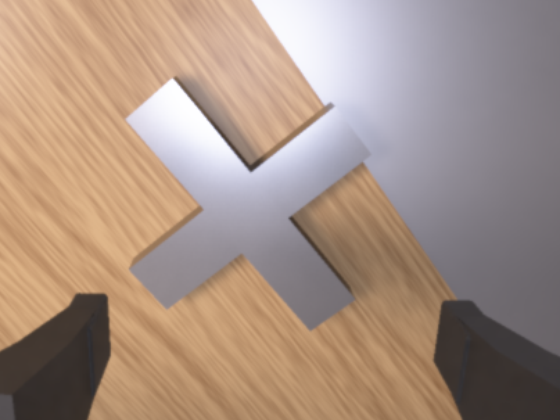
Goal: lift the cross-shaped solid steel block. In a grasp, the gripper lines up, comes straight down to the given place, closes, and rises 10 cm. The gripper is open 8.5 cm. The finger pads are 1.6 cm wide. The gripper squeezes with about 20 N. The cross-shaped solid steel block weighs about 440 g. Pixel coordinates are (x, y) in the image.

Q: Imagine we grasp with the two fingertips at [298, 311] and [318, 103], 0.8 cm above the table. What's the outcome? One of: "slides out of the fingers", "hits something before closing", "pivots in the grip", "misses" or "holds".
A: hits something before closing
